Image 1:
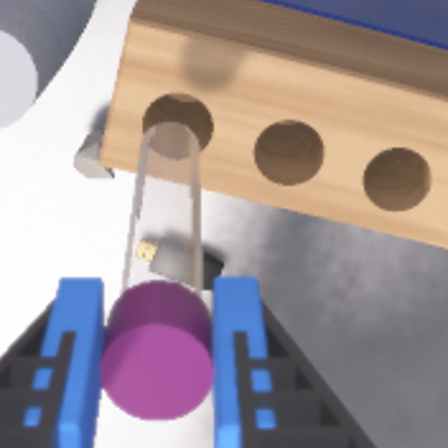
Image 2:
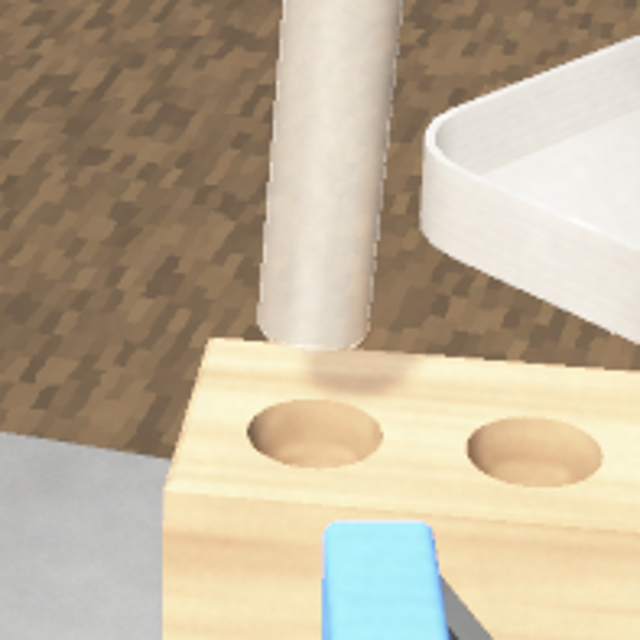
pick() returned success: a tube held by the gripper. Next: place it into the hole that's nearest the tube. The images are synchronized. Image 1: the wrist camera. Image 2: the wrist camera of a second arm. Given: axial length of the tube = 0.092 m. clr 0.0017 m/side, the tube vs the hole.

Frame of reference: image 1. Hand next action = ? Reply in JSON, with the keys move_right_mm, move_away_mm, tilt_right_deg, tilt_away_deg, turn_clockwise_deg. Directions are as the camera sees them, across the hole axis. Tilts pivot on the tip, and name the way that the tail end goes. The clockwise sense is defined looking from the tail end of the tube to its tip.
{"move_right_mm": 0.8, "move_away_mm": -0.2, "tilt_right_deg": -3, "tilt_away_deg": 3, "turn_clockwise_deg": 0}
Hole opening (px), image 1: (177, 126)
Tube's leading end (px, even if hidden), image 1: (169, 148)
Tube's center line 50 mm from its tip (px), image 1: (164, 245)
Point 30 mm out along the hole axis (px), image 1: (167, 178)
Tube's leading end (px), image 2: (312, 332)
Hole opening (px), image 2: (314, 433)
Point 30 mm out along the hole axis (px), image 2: (324, 204)
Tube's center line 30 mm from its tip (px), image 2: (334, 87)
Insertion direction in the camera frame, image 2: [-0.02, 0.84, 0.55]
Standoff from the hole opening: 13.7 mm
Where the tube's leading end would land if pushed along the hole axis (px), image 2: (308, 433)
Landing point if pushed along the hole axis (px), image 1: (174, 126)

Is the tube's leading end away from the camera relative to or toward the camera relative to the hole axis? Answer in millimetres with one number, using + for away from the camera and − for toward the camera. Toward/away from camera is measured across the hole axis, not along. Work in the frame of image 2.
-0.1

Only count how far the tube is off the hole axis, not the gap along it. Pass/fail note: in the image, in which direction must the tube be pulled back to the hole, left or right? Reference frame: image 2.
Right

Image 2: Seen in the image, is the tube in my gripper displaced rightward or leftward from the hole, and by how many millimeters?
Leftward, 0.8 mm
